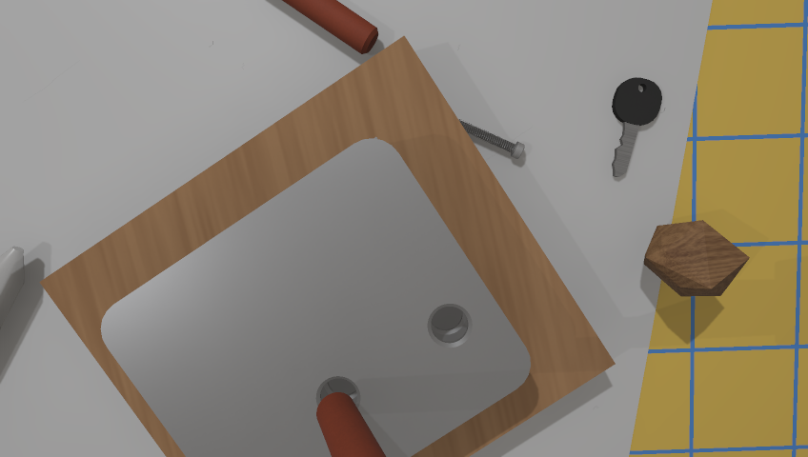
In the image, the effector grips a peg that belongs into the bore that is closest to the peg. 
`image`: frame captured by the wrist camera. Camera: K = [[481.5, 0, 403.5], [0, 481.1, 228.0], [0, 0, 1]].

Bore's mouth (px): x=338, y=397
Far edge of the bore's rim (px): x=332, y=415
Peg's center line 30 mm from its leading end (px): x=354, y=450
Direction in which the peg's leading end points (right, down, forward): [-0.34, -0.06, 0.94]
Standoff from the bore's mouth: 9.4 mm
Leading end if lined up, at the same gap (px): x=334, y=408
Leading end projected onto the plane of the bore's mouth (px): x=338, y=398
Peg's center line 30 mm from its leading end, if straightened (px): x=320, y=454
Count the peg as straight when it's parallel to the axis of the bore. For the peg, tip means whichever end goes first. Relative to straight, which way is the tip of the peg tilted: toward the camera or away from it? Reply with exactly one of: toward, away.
away
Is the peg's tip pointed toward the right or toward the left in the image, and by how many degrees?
Toward the left, 18°
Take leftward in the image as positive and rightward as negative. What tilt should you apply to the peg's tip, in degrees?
-18°
